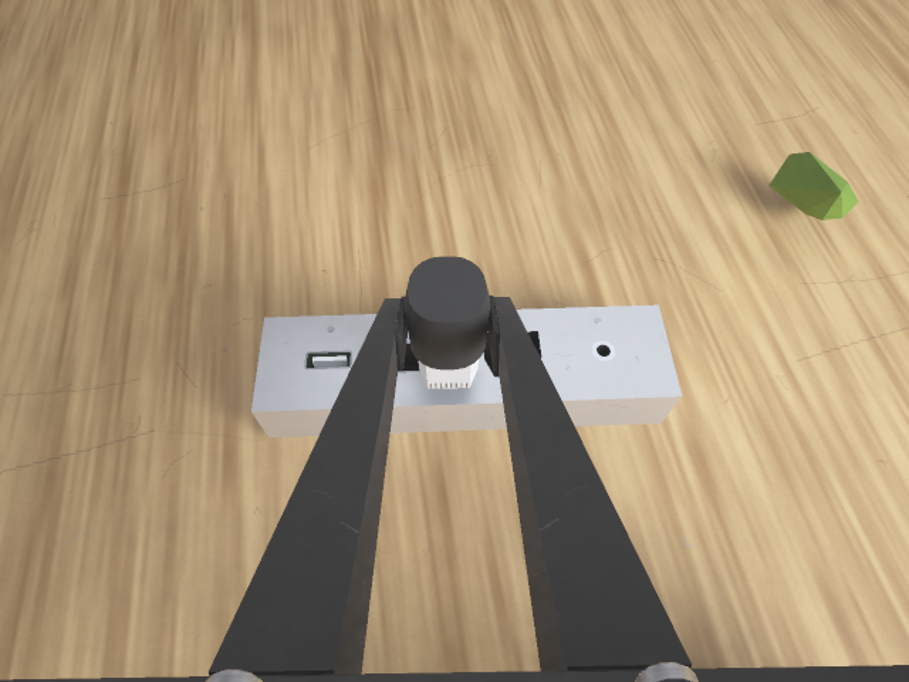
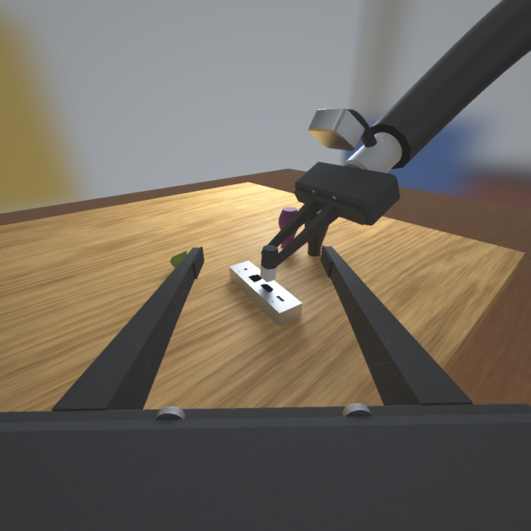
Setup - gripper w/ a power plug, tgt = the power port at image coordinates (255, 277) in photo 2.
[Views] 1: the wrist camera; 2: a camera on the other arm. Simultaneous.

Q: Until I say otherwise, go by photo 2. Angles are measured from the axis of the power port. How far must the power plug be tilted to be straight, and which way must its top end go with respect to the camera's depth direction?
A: 2 degrees, top end toward the camera
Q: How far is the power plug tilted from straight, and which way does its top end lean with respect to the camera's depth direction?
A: 2 degrees, top end away from the camera
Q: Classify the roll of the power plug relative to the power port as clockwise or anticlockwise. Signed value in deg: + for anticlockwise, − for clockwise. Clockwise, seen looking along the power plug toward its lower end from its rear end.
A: -2
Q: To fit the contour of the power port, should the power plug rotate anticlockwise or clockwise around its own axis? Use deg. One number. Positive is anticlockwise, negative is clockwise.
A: +2
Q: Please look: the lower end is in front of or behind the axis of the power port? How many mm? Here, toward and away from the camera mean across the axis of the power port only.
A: in front, 12 mm
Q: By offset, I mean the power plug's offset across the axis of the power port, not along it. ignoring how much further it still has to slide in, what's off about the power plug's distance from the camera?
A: it's too close
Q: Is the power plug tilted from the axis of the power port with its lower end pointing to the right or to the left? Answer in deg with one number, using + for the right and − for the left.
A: -4
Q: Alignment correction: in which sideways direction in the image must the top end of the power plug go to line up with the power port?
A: Left
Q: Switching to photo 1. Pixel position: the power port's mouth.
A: (512, 353)
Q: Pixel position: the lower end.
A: (448, 364)
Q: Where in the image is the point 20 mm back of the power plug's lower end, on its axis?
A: (447, 331)
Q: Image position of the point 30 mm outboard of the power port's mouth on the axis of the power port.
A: (523, 293)
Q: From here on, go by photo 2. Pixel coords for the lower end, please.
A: (268, 278)
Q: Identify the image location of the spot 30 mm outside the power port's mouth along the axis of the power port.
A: (255, 256)
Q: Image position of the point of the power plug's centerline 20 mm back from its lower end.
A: (269, 263)
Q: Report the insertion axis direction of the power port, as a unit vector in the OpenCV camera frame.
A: [0.01, 0.87, 0.49]
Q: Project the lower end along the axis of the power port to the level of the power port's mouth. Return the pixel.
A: (268, 283)
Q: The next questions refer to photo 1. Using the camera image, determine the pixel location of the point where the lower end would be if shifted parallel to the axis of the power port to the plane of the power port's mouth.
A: (448, 375)
